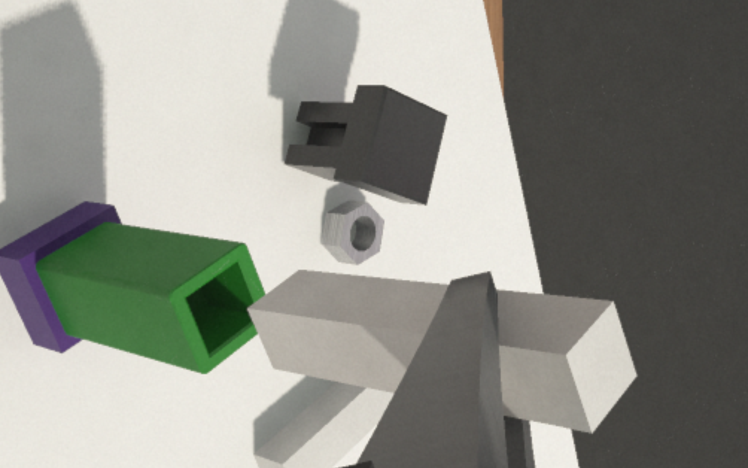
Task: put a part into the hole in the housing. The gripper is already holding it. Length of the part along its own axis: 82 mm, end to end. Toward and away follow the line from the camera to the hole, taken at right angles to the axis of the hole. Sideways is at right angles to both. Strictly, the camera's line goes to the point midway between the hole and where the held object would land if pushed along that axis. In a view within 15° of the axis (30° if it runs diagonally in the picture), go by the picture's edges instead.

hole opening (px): x=225, y=307
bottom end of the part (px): x=286, y=318
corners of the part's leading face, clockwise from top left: x=247, y=308, x=299, y=269, x=323, y=327, x=273, y=368
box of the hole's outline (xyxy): [187, 261, 260, 354]
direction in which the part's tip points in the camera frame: [-0.78, 0.06, 0.63]
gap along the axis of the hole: 28 mm
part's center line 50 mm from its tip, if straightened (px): x=463, y=356
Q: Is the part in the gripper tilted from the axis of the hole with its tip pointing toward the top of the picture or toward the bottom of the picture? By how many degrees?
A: down, 2°
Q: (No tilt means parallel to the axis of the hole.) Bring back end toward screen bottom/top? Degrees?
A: Toward screen bottom, 2°
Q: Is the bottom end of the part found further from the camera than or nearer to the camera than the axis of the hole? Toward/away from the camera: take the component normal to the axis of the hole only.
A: nearer
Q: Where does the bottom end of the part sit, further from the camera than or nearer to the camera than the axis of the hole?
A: nearer
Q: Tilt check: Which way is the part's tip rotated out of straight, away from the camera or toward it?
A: The tip is rotated 2° away from the camera.
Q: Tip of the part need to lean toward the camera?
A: Yes
